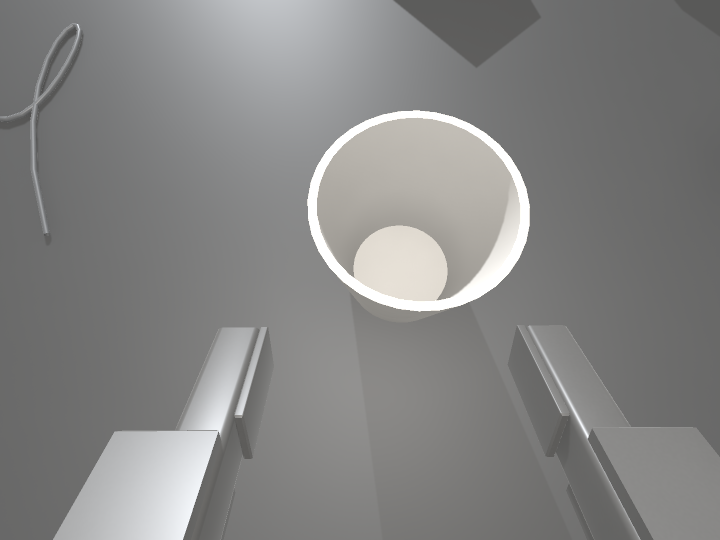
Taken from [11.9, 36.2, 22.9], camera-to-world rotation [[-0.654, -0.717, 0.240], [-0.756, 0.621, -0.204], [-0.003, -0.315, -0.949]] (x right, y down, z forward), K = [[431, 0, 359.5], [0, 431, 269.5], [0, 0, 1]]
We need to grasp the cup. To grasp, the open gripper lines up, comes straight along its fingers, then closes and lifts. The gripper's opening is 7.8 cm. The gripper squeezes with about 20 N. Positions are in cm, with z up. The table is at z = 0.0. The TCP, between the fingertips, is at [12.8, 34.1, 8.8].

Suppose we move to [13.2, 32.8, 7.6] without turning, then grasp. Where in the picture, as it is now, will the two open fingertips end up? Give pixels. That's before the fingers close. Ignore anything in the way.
[300, 319] and [517, 317]

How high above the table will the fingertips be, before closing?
7.6 cm

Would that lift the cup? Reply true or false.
false
